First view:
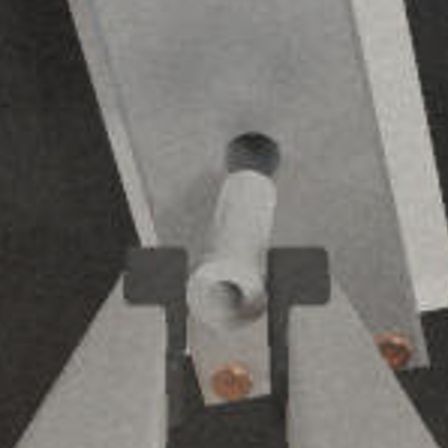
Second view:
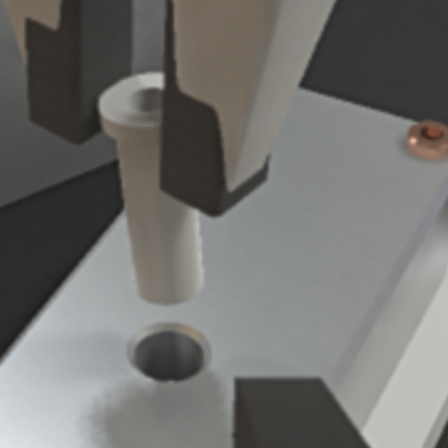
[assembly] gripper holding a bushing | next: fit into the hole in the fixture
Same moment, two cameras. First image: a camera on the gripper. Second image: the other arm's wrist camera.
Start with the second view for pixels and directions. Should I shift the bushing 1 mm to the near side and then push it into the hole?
Not yet. Tilt the bushing's back end 7° right and 4° to the near side, pivoting on its tip. Then make that move, and guide it straight in.
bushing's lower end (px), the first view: (248, 193)
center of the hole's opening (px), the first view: (252, 160)
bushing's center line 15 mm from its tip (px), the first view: (235, 255)
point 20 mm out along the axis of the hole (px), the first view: (255, 235)
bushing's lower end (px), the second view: (169, 283)
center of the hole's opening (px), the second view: (169, 351)
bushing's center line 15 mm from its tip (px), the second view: (157, 171)
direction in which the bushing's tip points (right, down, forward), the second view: [0.12, 0.76, 0.64]
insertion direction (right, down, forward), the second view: [0.01, 0.71, 0.70]
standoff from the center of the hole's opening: 10 mm
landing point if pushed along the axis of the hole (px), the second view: (166, 347)
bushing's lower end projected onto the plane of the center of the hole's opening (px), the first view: (247, 157)

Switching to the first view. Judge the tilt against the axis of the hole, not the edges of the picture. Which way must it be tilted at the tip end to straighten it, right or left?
left

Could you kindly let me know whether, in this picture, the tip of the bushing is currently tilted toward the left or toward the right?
The tip is tilted toward the right.

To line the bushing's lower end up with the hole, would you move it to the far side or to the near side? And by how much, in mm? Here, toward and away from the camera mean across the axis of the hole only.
0 mm
